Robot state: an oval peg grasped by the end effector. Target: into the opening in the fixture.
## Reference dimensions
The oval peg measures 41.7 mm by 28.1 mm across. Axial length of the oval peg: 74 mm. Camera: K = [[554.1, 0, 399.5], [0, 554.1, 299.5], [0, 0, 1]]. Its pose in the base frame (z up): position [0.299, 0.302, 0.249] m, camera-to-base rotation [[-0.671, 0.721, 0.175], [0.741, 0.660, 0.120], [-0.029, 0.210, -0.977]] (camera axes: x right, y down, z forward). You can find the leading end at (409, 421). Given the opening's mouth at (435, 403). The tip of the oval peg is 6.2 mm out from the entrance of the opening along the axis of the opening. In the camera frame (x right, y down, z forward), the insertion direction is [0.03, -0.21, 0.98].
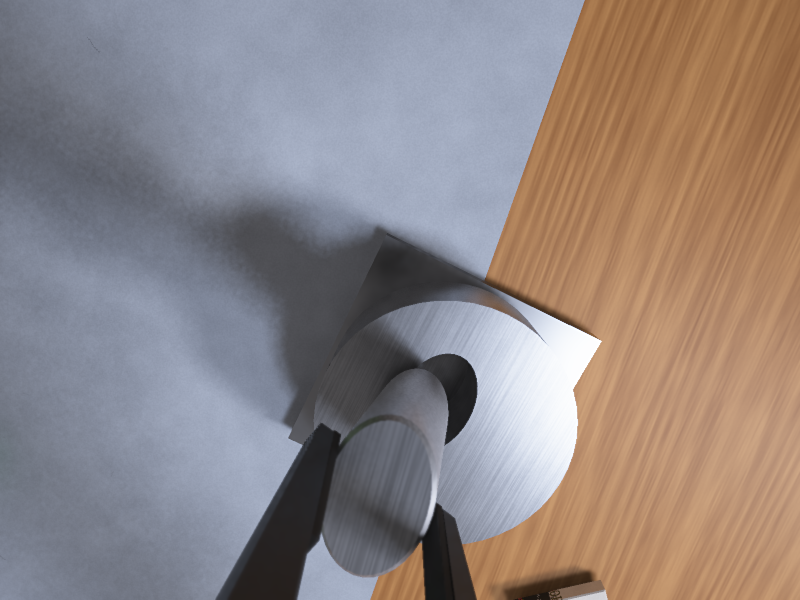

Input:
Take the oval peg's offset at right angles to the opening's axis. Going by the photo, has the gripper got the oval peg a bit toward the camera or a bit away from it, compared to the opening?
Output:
A bit away from the camera, 4.4 mm.
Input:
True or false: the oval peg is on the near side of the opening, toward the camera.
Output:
False
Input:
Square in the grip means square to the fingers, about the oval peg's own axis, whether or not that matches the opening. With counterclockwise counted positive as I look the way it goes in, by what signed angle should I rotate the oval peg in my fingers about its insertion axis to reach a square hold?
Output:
-23°
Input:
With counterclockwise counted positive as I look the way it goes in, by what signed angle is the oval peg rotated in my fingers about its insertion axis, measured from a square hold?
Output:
23°
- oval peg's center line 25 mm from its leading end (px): (401, 441)
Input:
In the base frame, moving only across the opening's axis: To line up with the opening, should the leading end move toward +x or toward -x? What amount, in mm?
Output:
10.1 mm -x
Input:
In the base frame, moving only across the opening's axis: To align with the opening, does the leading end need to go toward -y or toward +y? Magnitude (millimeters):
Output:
4.1 mm +y
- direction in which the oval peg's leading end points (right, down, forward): [0.12, -0.03, 0.99]
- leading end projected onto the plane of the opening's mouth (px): (409, 415)
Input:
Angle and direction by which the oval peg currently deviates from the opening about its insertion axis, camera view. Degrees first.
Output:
11° counterclockwise
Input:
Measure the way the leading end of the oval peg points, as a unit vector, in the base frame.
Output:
[0.07, 0.19, -0.98]
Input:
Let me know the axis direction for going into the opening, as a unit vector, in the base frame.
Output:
[0.00, 0.00, -1.00]
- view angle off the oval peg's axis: 16°
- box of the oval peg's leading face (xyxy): [373, 371, 445, 472]
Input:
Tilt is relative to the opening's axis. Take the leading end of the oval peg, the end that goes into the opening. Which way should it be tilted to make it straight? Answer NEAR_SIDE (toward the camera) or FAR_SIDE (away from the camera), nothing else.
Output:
NEAR_SIDE
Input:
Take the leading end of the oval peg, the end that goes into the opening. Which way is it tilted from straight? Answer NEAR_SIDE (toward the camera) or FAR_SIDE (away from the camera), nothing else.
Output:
FAR_SIDE
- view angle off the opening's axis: 23°
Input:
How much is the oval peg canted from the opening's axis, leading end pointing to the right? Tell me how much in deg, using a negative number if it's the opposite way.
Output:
+5
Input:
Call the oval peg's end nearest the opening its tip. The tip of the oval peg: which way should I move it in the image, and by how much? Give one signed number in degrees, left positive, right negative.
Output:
5°
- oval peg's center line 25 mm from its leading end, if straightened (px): (408, 454)
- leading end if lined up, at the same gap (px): (435, 410)
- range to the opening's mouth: 21.7 cm
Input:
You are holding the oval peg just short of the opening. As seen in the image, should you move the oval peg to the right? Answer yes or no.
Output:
Yes
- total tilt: 12°
